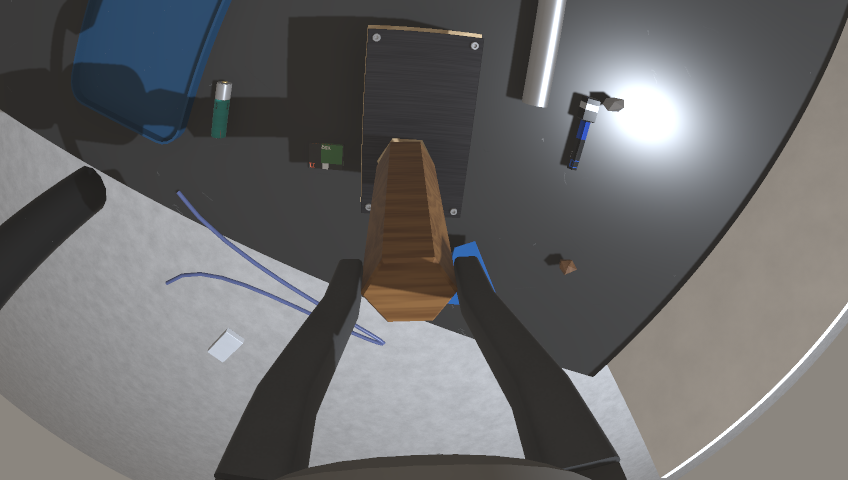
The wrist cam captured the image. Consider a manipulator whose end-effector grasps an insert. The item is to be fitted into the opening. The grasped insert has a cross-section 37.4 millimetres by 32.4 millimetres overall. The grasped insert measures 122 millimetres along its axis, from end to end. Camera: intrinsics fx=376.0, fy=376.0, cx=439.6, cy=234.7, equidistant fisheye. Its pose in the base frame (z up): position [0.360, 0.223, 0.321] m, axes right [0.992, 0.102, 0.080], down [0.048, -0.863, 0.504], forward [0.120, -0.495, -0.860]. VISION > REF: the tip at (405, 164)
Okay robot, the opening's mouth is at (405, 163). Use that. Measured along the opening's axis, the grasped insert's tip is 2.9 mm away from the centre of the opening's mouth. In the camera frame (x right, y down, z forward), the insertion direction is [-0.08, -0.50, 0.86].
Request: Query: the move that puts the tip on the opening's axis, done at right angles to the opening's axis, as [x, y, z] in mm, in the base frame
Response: [0.0, -0.2, 0.0]
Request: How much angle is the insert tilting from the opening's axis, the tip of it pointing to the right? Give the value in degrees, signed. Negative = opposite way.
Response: -1
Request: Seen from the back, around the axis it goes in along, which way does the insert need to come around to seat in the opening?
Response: Clockwise
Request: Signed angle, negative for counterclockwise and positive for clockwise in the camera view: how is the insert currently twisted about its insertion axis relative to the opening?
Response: -4°
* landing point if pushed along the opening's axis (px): (405, 163)
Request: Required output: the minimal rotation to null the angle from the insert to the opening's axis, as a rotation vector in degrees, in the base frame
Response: [-4, -1, 0]
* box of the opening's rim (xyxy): [378, 138, 433, 186]
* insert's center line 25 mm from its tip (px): (406, 181)
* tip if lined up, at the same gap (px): (405, 164)
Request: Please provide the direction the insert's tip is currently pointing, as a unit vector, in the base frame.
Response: [-0.02, 0.06, -1.00]
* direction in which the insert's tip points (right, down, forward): [-0.09, -0.56, 0.83]
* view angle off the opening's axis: 19°
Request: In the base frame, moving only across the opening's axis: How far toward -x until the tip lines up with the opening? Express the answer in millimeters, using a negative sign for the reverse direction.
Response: 0.0
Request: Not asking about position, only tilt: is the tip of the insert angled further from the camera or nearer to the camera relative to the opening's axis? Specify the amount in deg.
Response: nearer, 4°
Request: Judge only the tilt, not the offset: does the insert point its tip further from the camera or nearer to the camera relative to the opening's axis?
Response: nearer
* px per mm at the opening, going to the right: 1.5
